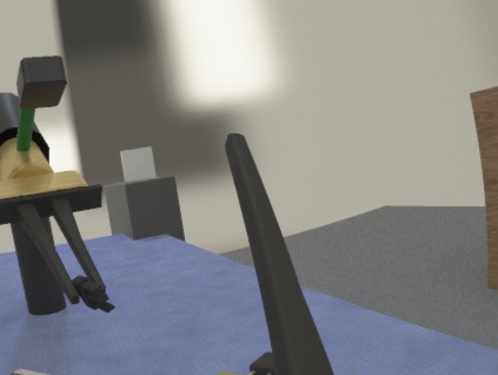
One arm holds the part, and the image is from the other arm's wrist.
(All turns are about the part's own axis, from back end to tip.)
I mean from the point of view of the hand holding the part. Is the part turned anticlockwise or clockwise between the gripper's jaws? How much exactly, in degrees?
21.7° clockwise
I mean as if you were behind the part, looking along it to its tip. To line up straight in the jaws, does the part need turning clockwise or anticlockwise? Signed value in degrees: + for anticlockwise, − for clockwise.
21.7
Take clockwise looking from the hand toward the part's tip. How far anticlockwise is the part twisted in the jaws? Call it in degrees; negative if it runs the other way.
-21.7
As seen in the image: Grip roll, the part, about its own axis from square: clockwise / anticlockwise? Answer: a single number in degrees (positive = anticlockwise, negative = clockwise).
21.7
